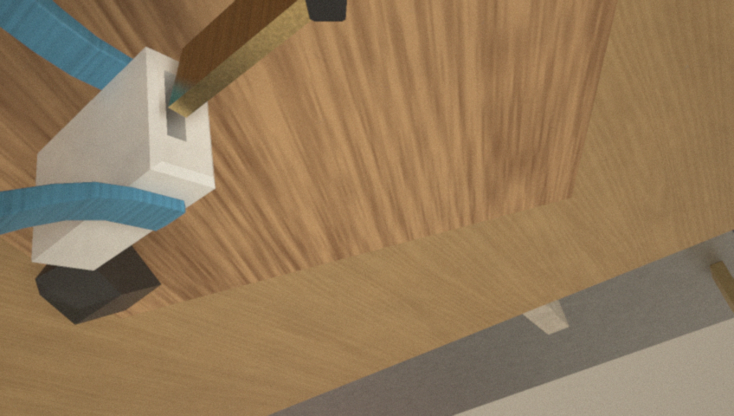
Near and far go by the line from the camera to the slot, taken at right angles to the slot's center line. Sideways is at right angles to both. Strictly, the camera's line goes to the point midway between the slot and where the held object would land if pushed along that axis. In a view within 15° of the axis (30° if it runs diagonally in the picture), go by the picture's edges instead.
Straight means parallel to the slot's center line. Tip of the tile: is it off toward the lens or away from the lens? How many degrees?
Away from the lens, 4°

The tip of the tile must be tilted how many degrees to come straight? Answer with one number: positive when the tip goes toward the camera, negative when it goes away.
+4°

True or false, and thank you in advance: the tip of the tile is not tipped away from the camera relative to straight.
False

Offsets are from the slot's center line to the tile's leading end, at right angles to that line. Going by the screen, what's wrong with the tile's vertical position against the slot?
It's high

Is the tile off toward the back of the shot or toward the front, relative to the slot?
Toward the front

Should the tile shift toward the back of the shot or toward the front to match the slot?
Toward the back

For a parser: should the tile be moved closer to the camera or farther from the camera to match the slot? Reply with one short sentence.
It should be moved farther from the camera.

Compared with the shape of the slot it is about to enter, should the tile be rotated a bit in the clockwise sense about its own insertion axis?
No
